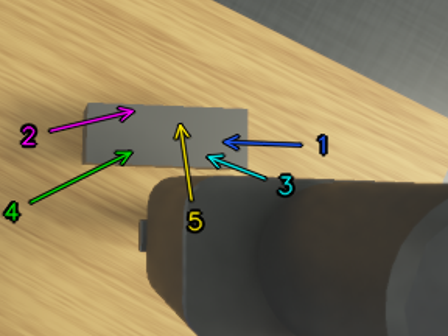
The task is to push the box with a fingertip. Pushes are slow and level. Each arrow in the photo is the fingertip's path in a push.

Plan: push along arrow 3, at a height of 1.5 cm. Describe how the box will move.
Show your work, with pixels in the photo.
The push goes from (264, 178) to (208, 157).
In the photo, it goes mostly left.
The center of mass is at (160, 138).
The push's line passes through the center of mass.
Pushing left, through the center of mass, slides it with almost no turn.
Answer: It slides along with almost no turn.
